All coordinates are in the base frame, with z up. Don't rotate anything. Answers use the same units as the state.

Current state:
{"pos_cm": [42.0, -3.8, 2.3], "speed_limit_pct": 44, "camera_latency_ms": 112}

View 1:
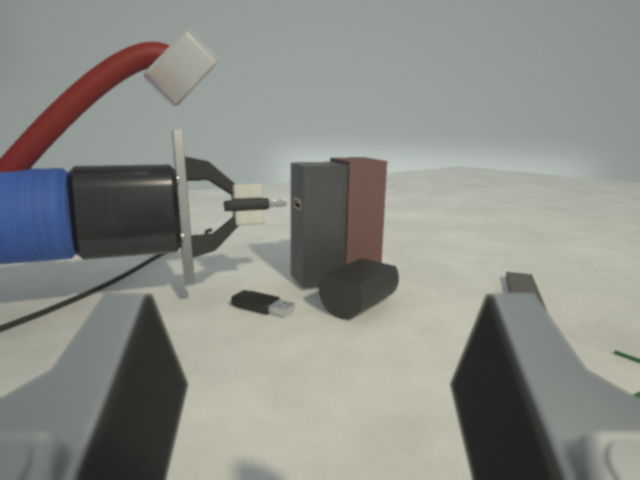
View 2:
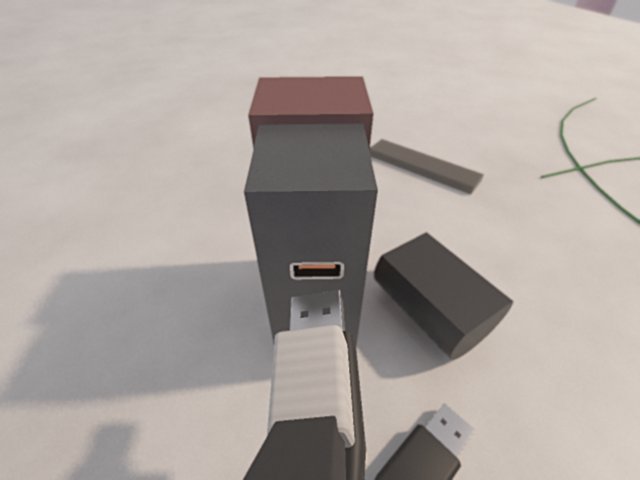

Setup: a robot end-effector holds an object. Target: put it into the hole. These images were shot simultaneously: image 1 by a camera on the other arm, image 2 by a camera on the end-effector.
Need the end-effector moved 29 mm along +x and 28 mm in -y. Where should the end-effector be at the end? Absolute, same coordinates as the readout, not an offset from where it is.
[44.9, -6.6, 2.3]
